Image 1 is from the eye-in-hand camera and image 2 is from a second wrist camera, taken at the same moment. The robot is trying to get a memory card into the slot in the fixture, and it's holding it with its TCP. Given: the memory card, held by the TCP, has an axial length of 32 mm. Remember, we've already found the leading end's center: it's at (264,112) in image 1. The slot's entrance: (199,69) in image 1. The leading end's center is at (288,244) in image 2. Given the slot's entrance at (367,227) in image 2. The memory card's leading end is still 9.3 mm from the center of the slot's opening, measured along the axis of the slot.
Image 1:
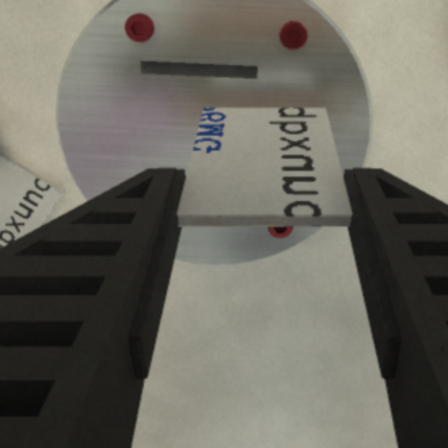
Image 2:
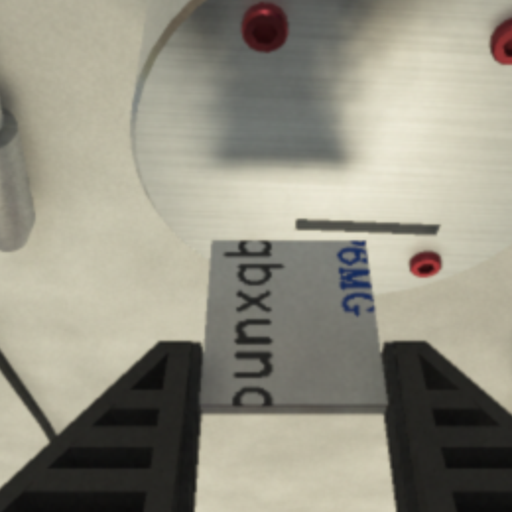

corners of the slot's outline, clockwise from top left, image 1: (140,60), (257,66), (257,79), (140,73)
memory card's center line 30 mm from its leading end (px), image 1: (264,211)
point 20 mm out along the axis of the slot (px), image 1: (185,97)
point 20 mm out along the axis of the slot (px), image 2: (375,324)
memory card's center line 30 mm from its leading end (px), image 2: (293,398)
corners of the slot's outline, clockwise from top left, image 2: (296,218), (440,224), (436,235), (294,229)
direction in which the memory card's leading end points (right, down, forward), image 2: [0.00, -0.78, 0.62]
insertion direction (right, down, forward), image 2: [0.01, -0.87, 0.49]
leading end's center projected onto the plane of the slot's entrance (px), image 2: (288,200)
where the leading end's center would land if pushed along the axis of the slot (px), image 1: (264,98)
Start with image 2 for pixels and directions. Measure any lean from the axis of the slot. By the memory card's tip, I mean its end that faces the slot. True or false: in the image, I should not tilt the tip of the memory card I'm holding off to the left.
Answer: True
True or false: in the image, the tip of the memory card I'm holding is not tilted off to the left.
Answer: False
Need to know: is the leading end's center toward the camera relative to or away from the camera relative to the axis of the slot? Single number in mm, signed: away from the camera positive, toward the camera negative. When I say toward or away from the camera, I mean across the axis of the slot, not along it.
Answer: -8
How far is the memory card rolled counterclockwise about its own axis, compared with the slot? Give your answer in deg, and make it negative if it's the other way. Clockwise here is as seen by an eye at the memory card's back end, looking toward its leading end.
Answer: +3.0
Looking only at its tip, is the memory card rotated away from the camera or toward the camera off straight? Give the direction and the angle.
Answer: Away from the camera, 8.9°
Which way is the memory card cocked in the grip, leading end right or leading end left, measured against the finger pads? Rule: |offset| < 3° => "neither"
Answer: neither
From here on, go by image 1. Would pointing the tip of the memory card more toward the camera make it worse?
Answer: Yes
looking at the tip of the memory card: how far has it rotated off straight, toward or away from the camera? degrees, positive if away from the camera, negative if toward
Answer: -8.9°
